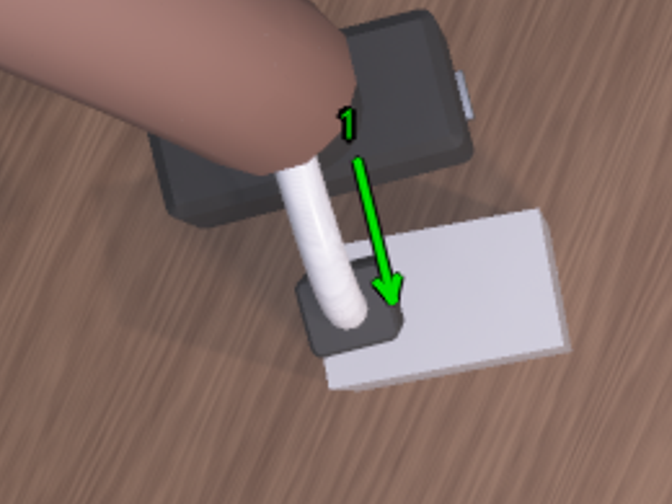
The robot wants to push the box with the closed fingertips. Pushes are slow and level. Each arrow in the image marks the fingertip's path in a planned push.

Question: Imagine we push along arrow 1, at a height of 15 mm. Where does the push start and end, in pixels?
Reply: From (357, 161) to (392, 299)

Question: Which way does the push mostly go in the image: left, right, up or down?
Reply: down

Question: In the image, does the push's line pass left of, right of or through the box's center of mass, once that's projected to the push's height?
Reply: Left of it

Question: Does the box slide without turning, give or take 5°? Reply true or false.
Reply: false
